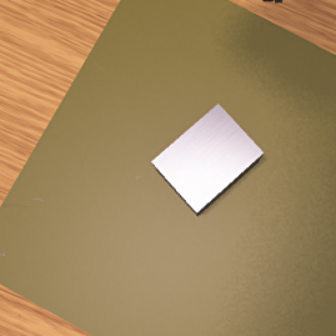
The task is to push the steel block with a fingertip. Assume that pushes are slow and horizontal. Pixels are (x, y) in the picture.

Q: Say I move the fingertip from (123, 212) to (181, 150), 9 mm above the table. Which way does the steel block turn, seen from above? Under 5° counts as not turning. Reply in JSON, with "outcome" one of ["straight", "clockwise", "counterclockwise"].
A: {"outcome": "clockwise"}
